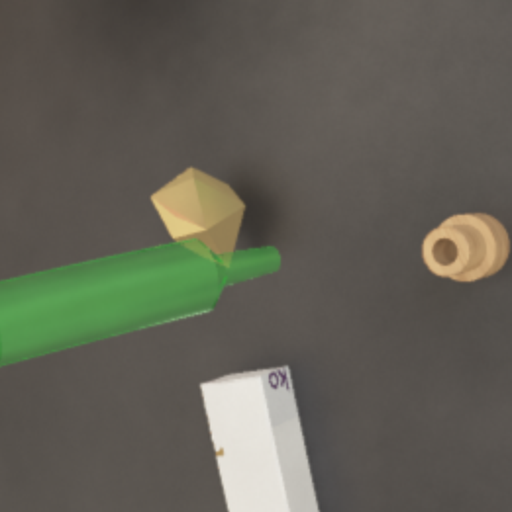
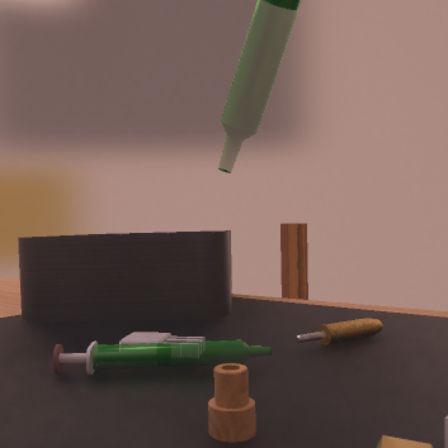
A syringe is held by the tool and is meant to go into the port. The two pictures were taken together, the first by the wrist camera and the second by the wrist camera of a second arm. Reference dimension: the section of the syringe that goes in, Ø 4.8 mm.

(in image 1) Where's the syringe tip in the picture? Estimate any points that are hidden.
(273, 258)
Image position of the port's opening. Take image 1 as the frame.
(444, 251)
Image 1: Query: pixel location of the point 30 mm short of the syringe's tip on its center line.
(90, 301)
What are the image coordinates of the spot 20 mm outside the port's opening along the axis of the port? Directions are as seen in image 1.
(404, 259)
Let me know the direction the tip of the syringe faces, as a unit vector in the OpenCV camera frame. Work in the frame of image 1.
[0.74, -0.26, 0.62]
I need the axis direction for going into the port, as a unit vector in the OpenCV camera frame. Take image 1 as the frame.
[0.40, -0.20, 0.89]
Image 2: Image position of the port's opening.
(230, 367)
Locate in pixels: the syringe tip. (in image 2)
(224, 170)
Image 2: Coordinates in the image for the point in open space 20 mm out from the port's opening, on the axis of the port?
(229, 302)
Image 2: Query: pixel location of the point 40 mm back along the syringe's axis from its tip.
(272, 23)
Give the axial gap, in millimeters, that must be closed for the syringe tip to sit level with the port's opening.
58.8 mm
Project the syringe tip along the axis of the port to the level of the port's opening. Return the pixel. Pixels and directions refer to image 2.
(229, 372)
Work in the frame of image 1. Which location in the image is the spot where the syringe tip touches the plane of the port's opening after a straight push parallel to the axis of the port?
(426, 235)
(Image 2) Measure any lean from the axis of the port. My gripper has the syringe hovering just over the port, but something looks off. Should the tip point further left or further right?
Further right.
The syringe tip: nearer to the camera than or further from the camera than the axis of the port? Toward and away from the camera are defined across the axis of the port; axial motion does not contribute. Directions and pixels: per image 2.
nearer
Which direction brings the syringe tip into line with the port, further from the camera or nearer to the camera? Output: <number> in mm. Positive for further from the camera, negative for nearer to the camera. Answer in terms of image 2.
5.2
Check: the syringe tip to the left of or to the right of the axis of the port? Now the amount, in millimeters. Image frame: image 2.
left, 0.4 mm
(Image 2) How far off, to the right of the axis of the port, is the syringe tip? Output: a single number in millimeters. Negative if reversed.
-0.4
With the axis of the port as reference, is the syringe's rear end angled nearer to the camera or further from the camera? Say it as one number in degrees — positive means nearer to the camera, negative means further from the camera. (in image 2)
17
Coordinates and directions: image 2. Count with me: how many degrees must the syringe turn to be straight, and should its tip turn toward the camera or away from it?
17 degrees, toward the camera.
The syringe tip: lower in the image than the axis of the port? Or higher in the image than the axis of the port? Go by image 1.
higher
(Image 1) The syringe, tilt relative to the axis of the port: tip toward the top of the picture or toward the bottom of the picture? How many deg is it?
up, 2°
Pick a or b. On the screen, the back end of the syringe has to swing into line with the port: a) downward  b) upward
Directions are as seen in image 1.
b
